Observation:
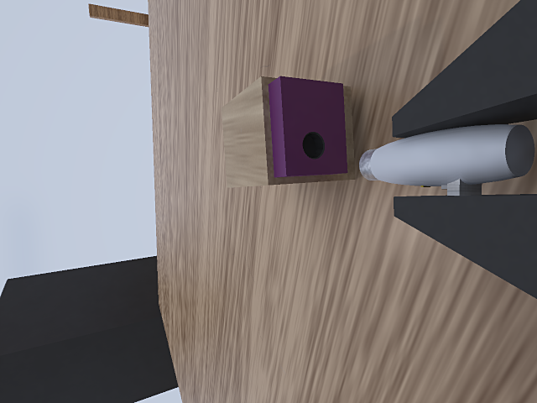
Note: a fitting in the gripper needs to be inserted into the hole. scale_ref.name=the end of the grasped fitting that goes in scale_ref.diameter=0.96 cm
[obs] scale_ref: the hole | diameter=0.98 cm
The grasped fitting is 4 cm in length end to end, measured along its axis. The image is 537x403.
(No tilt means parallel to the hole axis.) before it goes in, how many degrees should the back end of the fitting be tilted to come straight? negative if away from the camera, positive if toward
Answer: -3°
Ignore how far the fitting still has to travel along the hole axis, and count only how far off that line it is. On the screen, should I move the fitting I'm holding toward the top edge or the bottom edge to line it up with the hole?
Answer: top
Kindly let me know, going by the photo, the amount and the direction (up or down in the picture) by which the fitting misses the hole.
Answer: Down, 10 mm
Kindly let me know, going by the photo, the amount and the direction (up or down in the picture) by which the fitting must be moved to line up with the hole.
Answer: Up, 10 mm
